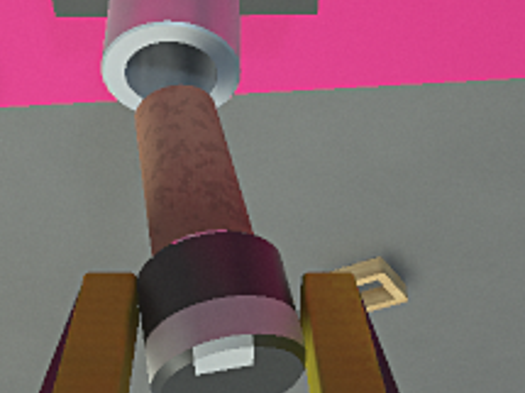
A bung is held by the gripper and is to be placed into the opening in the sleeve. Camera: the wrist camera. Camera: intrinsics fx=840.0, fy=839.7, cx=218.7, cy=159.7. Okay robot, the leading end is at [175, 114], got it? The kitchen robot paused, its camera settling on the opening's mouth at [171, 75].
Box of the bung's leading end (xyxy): [134, 84, 215, 141]
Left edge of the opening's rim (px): [124, 72]
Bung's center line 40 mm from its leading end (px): [228, 366]
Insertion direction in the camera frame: [0.00, -0.79, 0.62]
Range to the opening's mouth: 12.7 cm
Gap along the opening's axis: 8.1 mm
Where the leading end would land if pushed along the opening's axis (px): [177, 73]

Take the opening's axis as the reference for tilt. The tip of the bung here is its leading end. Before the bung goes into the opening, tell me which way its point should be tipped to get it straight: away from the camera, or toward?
Toward

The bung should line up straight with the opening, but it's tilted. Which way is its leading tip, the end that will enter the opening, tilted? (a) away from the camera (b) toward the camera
a

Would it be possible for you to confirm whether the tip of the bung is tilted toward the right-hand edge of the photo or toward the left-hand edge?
It is tilted toward the left-hand edge.

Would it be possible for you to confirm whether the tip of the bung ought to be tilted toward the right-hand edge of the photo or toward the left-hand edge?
It ought to be tilted toward the right-hand edge.

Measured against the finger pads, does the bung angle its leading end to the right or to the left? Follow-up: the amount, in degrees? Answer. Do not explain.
Left, 11 degrees
